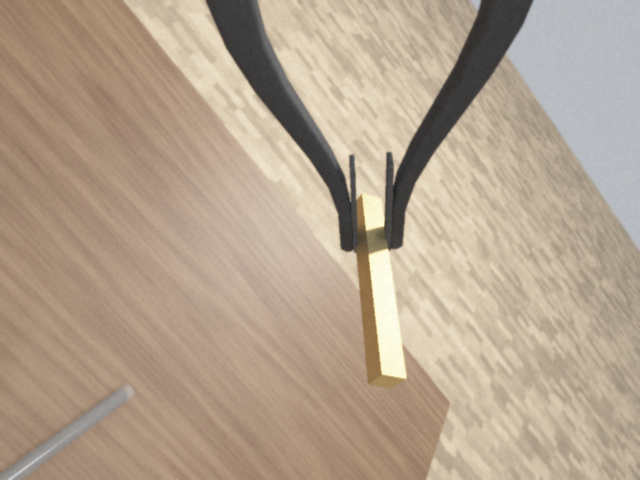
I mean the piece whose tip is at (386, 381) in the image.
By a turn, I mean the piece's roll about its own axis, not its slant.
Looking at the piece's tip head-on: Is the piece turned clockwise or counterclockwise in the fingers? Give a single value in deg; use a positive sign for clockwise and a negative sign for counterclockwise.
30
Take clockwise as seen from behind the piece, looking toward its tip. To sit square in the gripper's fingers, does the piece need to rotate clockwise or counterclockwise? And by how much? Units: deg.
clockwise, 30°
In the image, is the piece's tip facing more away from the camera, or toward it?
toward
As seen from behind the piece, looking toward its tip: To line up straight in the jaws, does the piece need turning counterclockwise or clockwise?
clockwise
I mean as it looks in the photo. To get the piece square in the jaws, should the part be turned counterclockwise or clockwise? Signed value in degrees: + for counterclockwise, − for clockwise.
30
